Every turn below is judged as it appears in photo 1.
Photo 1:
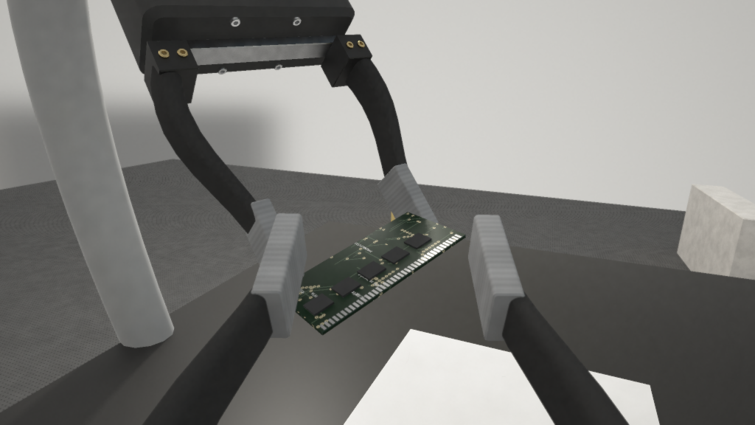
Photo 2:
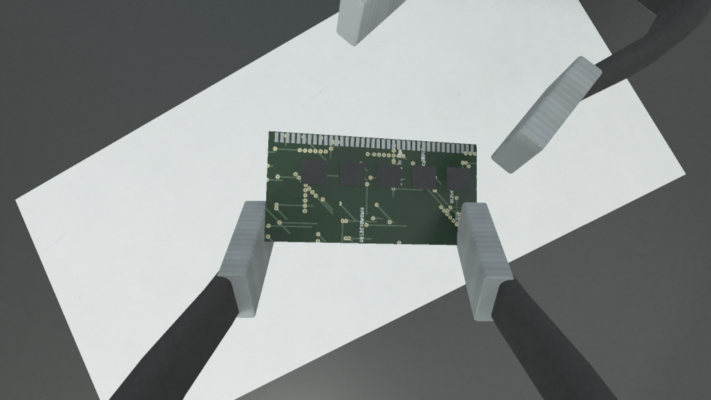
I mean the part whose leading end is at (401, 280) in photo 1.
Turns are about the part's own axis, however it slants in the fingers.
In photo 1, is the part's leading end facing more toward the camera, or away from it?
toward
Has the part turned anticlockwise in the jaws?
yes
